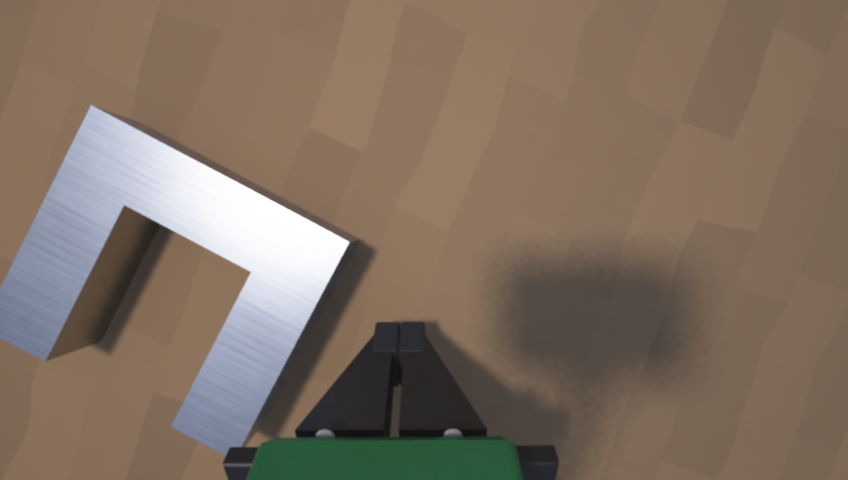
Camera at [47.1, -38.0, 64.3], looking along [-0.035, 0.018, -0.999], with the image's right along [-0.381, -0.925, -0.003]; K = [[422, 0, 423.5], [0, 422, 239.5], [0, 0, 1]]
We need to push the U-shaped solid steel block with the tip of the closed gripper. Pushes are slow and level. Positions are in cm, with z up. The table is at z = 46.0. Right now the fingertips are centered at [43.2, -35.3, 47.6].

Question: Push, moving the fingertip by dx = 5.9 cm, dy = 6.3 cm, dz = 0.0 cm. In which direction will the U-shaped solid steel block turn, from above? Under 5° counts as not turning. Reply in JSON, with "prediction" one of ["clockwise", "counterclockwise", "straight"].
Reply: {"prediction": "straight"}

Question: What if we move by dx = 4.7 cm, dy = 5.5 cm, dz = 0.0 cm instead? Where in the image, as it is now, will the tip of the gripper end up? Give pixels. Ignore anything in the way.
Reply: [227, 283]

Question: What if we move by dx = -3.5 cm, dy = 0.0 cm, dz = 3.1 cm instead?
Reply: [435, 460]

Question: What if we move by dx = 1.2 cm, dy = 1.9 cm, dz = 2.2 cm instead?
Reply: [333, 345]

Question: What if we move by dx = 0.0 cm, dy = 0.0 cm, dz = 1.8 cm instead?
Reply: [398, 353]
